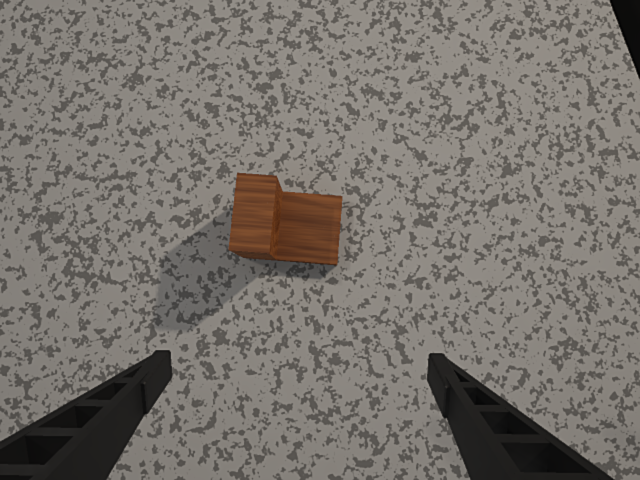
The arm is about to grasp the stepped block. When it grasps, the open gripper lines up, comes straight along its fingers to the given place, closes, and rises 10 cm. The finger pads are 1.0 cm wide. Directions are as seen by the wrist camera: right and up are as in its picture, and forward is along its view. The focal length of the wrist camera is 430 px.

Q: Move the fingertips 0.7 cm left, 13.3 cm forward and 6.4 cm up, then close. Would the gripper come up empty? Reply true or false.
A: false

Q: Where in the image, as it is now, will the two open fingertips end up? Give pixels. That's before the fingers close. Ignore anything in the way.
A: (227, 220) and (370, 221)

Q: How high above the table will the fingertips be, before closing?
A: 2.1 cm

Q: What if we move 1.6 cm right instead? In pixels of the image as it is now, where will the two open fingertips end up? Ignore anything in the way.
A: (211, 363) and (466, 367)

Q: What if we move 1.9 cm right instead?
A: (220, 363) and (476, 367)
